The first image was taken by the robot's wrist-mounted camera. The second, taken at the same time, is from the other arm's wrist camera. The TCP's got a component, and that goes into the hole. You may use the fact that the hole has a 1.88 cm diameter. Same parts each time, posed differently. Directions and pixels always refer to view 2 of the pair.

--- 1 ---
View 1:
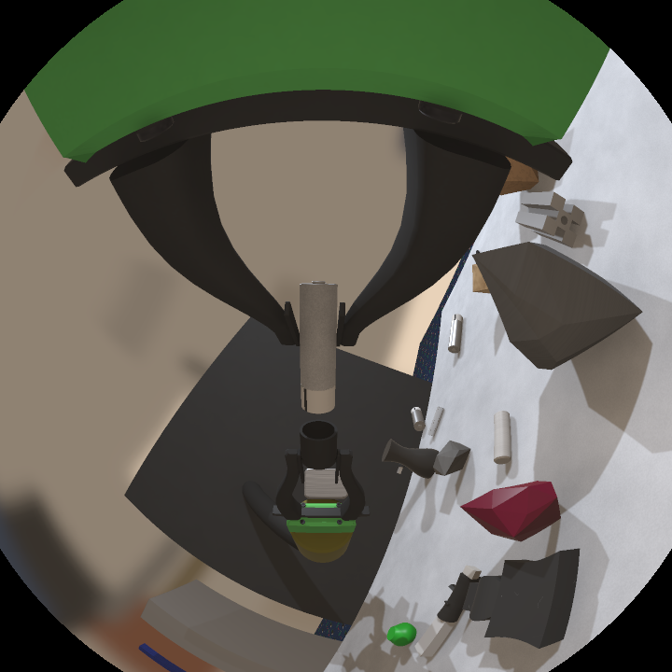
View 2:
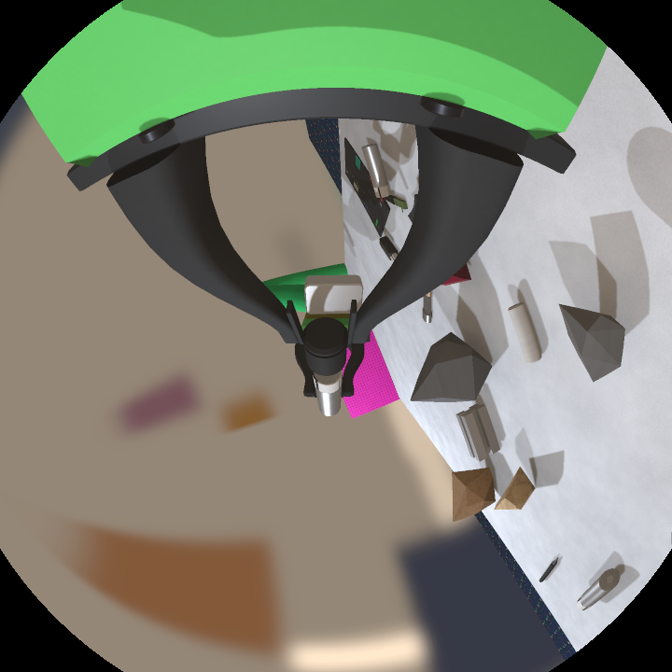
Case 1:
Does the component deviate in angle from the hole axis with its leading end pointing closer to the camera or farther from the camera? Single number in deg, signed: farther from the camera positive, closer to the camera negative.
0
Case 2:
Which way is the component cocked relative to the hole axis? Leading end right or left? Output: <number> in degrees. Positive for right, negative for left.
0
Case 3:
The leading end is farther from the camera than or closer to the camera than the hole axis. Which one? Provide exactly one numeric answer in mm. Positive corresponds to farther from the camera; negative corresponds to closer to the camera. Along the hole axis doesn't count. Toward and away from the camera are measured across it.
0.0
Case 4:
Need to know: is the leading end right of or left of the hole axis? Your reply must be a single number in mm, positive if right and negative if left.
0.0
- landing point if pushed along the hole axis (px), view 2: (326, 358)
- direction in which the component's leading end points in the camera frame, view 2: [0.00, -0.58, -0.82]

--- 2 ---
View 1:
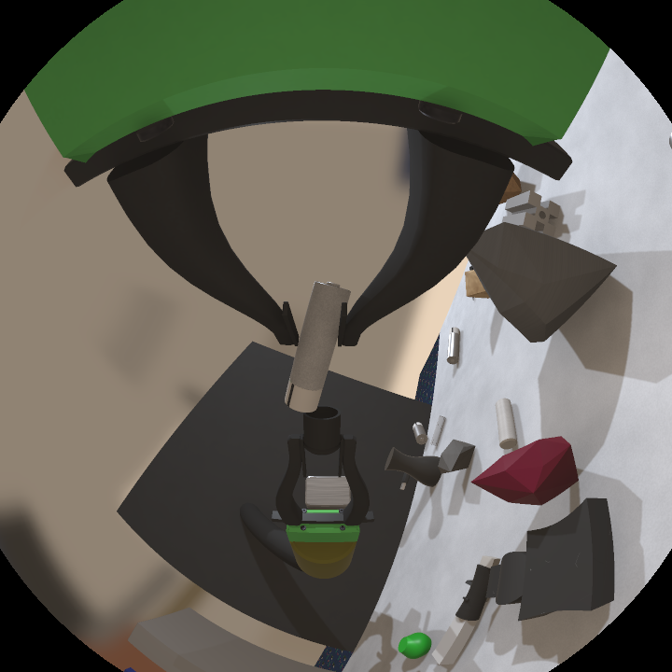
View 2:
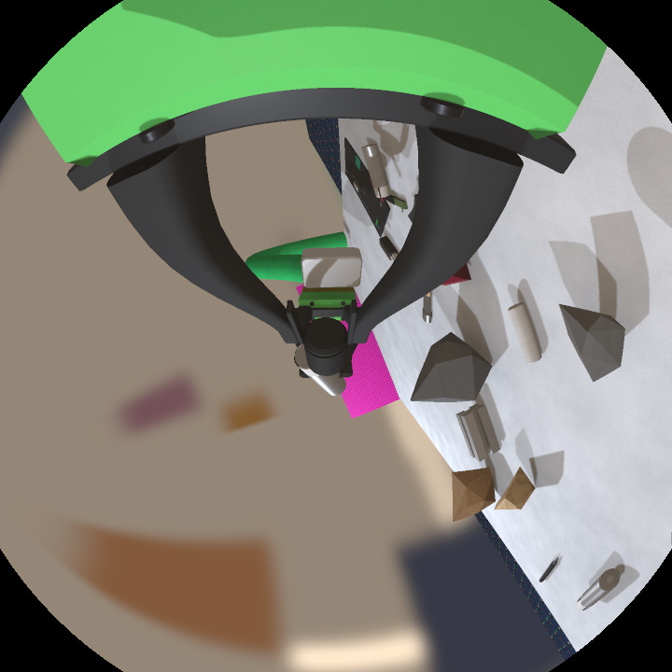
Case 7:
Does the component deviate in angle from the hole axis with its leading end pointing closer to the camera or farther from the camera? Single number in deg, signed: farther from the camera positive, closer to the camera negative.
-5
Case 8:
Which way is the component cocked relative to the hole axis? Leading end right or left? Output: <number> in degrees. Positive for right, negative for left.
-16
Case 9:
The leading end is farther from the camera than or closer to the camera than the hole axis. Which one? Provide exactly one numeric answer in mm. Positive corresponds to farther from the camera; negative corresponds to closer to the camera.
8.2
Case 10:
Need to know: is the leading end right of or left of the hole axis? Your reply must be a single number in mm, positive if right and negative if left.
-10.4
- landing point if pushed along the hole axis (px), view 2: (306, 348)
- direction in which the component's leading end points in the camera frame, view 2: [-0.25, -0.45, -0.86]
